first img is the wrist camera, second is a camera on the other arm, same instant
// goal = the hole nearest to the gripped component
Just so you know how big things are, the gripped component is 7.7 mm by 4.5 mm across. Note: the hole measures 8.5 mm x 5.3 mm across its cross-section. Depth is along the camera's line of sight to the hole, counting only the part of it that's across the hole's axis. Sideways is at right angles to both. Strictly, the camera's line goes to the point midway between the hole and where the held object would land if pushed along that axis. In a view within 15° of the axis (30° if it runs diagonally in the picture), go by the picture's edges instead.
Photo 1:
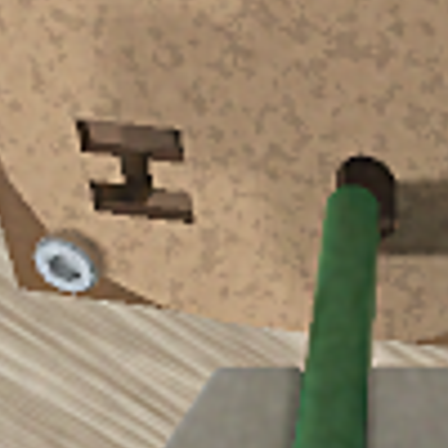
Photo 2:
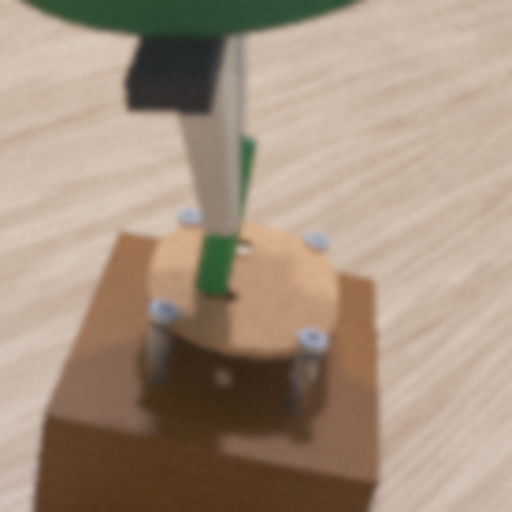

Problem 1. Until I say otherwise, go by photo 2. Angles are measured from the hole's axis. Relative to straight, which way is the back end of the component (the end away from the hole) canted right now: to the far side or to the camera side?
Camera side
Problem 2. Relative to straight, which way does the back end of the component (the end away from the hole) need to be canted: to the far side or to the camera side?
Far side
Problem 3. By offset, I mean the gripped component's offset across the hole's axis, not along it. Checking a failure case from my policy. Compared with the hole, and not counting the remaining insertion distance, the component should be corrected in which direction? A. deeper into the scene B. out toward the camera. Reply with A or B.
B
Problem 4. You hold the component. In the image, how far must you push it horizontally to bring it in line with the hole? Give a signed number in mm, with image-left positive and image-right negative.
-2.3 mm
